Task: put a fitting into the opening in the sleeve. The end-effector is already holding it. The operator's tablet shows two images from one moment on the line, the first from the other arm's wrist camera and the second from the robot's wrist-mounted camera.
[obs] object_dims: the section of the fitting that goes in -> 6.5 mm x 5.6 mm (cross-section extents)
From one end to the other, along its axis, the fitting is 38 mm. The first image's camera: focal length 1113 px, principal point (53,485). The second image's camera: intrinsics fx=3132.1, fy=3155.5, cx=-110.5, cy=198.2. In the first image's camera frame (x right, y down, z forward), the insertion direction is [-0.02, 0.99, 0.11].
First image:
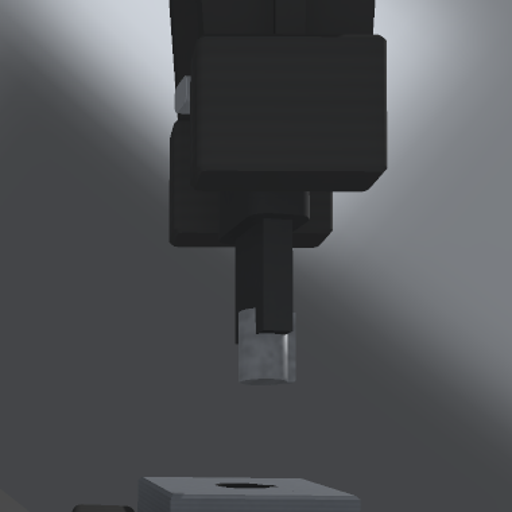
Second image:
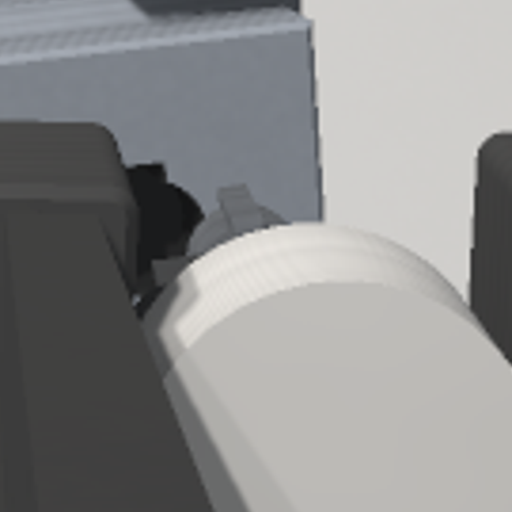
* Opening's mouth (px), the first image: (242,485)
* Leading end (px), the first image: (263,382)
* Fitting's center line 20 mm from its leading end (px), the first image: (262,211)
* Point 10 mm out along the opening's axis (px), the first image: (245,401)
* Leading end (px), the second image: (241,256)
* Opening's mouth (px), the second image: (150,239)
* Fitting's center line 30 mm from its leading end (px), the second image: (314,422)
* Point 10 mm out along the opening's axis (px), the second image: (194,279)
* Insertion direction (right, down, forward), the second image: [-0.15, -0.19, 0.97]
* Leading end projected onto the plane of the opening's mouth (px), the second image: (183,209)
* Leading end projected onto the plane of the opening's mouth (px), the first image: (258,487)
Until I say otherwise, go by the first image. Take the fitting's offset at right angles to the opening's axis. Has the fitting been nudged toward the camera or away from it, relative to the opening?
Toward it
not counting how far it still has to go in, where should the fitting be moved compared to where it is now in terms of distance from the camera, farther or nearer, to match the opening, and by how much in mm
farther, 1.5 mm
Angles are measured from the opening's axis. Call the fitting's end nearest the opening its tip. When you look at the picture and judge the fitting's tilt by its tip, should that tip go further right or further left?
The tip should go further left.
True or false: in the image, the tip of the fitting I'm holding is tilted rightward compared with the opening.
True
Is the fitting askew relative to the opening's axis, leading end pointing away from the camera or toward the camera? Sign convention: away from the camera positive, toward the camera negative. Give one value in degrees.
-9
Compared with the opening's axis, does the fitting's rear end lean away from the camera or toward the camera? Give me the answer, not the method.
Away
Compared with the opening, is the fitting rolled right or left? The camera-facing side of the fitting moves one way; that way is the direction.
Right
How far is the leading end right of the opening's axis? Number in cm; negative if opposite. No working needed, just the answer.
0.19
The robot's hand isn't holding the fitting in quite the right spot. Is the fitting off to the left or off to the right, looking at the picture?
It's off to the right.
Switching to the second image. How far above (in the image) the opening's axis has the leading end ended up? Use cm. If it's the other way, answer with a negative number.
0.16
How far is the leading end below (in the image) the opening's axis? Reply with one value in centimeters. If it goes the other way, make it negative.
-0.16
